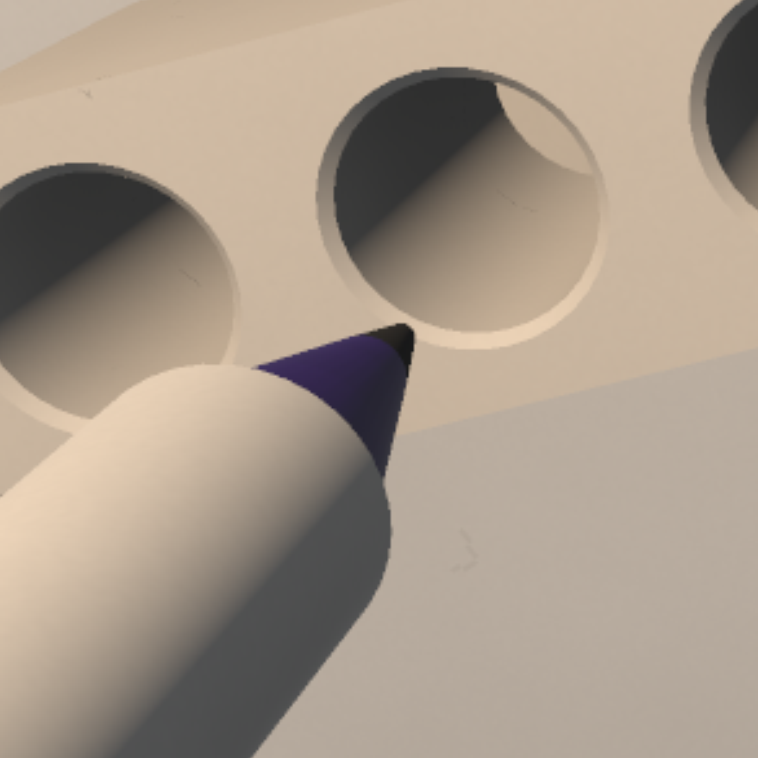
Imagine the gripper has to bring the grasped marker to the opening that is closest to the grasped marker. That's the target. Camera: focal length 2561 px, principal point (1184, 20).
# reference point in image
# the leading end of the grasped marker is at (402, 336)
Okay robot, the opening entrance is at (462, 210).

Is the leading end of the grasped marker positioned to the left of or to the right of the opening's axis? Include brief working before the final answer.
Leading end at (402, 336), opening at (462, 210)
Gap along the axis ≈ 27.4 mm
Pushed straight in, it lands at (515, 215)
Its miss has a component of 52.3 px to the right
Scale that way ≈ 12.49 px/mm
Offset = 52.3 / 12.49 = 4.2 mm
So: right

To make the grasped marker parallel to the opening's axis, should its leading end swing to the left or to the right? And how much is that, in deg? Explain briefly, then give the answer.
Leading end at (402, 336)
50 mm back along its center line: (63, 692)
If it were straight, that would be at (75, 686)
The difference has a component of 12.4 px to the left
At about 19.73 px/mm, that's 12.4 / 19.73 = 0.6 mm
Its back end leans asin(0.6 / 50) = 1° that way, so its leading end points to the right
So: 1° left

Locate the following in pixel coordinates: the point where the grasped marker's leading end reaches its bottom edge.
(403, 348)

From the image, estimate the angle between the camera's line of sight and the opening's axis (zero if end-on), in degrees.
25

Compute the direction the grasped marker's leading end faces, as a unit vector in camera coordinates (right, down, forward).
[0.04, -0.24, 0.97]
